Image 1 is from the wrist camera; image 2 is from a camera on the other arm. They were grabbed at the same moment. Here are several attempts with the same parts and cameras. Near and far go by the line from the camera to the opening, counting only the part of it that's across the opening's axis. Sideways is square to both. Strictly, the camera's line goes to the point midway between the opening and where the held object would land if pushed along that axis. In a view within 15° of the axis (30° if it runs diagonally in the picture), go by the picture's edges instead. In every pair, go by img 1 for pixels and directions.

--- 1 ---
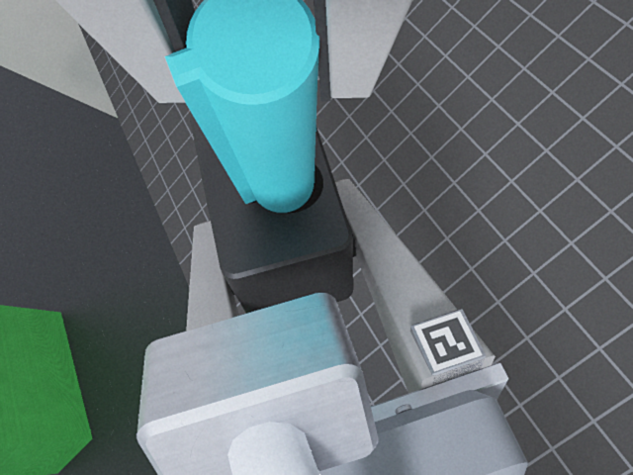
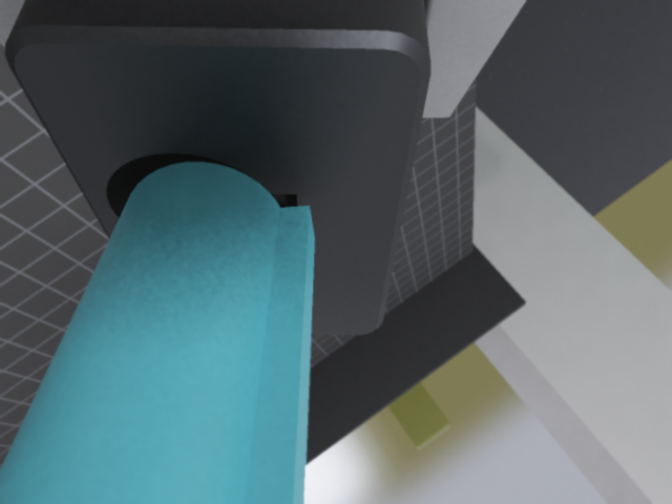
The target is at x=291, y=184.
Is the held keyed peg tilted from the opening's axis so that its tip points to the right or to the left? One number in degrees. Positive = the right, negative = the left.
-1
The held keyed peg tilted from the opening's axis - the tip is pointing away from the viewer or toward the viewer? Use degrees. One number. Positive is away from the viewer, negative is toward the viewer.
19
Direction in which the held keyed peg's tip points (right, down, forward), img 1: [-0.01, 0.13, 0.99]

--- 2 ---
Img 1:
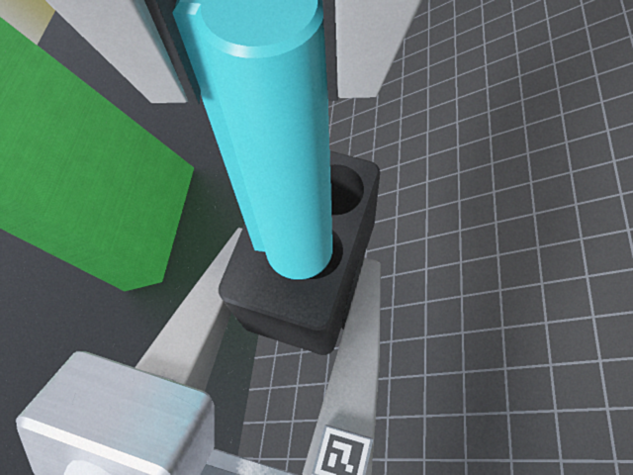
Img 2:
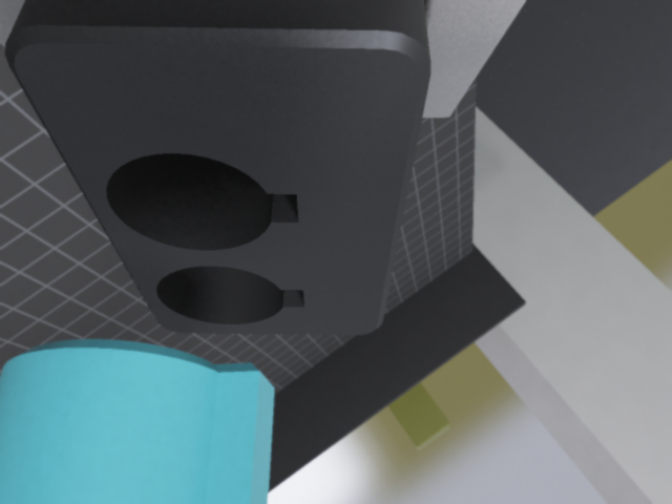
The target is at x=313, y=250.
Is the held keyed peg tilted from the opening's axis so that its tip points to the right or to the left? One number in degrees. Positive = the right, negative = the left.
-1
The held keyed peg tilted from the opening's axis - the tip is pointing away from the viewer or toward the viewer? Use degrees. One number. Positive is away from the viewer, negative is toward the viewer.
-2
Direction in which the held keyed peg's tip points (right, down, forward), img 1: [0.04, 0.42, 0.91]

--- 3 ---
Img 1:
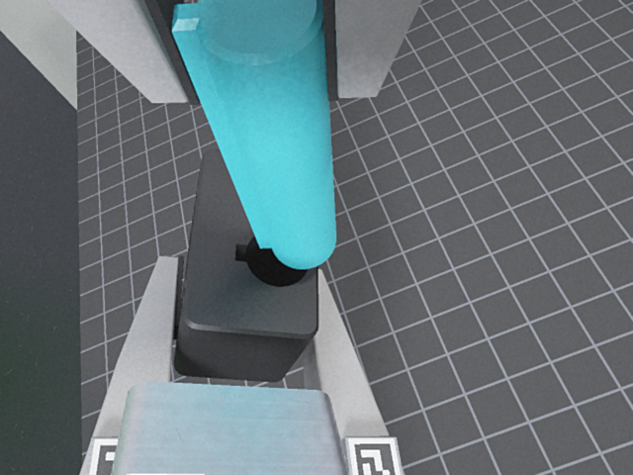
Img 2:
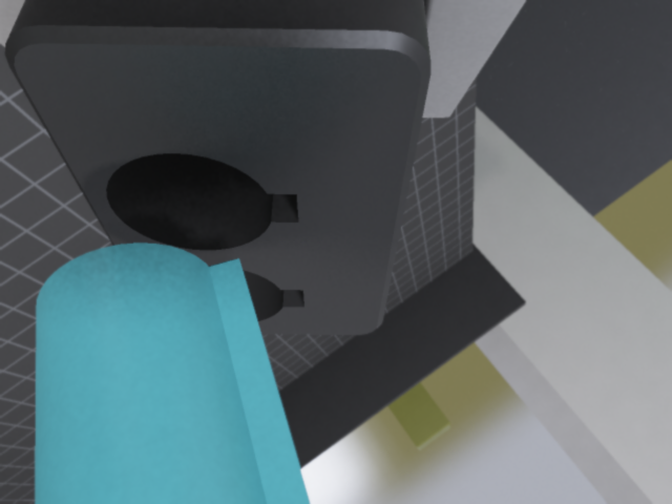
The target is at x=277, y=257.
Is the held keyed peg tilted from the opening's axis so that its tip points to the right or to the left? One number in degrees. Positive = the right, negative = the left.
14
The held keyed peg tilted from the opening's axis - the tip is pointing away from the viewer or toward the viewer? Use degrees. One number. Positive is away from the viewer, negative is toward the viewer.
15
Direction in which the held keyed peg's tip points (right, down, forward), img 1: [0.05, 0.38, 0.92]
